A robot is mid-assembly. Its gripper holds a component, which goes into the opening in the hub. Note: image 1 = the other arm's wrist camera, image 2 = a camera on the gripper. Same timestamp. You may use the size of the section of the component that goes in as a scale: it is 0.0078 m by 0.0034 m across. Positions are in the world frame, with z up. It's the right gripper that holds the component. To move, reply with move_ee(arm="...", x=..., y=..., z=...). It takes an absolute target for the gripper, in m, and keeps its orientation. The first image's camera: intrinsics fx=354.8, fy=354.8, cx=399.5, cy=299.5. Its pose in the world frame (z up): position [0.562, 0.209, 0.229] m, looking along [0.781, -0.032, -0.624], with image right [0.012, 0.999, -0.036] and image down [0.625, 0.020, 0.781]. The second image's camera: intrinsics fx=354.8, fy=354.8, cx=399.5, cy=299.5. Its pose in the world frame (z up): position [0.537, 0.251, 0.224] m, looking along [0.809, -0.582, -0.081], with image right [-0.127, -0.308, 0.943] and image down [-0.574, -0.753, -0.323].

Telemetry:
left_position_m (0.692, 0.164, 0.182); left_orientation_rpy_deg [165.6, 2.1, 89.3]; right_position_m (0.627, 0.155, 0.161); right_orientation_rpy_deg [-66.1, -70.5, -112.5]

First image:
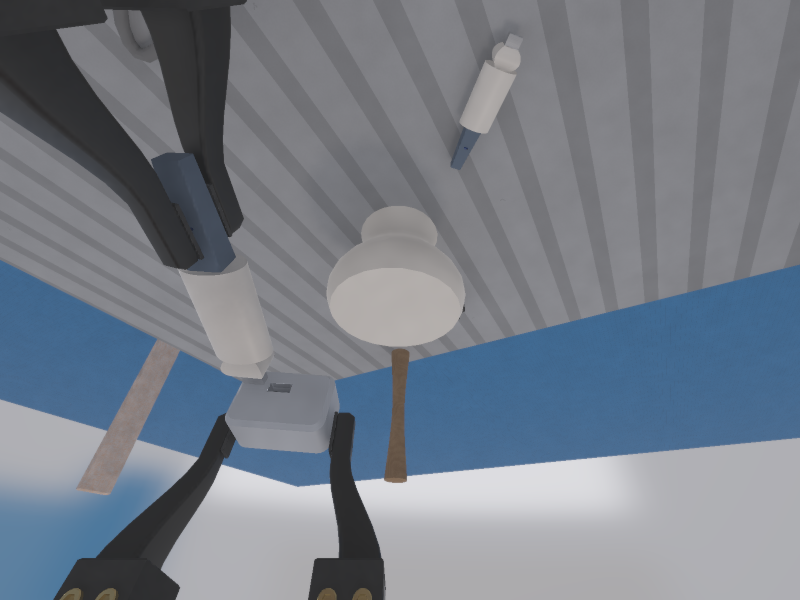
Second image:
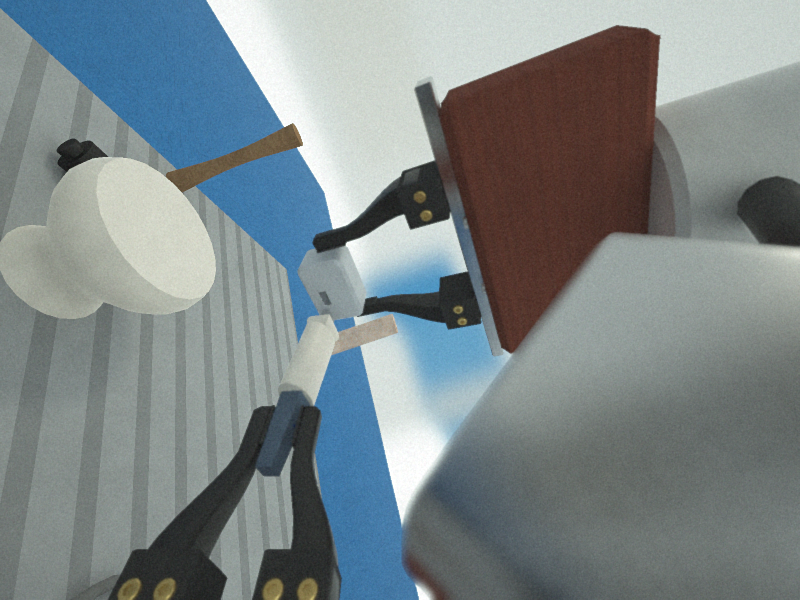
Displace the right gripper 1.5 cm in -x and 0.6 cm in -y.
move_ee(arm="right", x=0.612, y=0.149, z=0.161)
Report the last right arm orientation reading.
[-66.1, -70.5, -112.5]
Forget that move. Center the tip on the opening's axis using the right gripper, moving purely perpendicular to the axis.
move_ee(arm="right", x=0.627, y=0.164, z=0.163)
